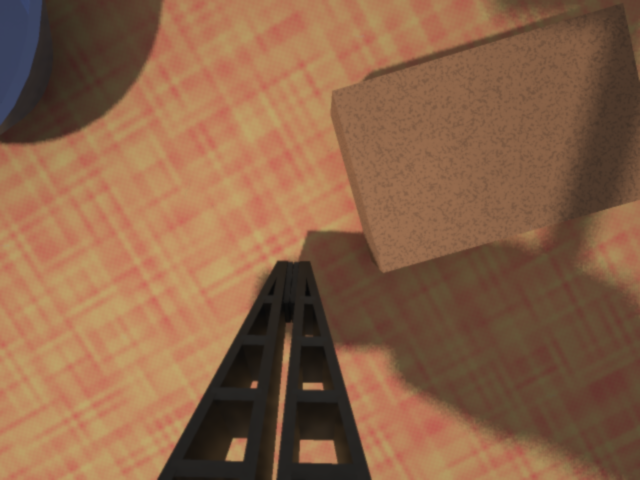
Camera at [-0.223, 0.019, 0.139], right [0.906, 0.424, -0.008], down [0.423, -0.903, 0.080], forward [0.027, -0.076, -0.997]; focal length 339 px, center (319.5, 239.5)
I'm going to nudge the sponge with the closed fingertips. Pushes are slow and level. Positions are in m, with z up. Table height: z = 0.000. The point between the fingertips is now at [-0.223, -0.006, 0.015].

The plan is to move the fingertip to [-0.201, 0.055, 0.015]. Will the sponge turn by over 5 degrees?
Yes.
